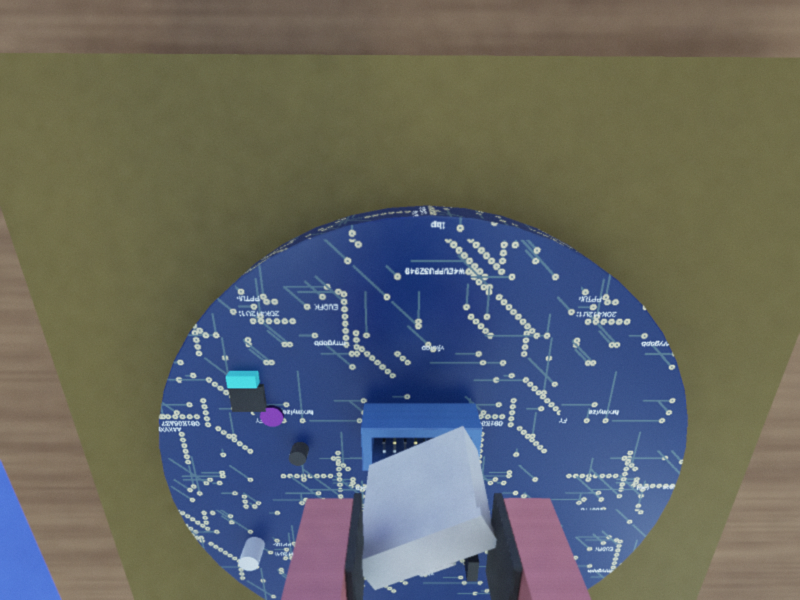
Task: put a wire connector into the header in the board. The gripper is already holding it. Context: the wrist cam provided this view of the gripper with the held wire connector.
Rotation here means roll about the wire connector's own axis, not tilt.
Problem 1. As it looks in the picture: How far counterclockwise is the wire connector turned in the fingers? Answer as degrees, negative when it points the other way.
29

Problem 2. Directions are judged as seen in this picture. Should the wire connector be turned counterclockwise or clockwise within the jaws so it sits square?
clockwise

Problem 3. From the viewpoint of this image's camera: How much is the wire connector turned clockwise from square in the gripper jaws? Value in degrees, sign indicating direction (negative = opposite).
-29

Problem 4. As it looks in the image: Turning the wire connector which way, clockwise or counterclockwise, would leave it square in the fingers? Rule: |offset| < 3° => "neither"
clockwise
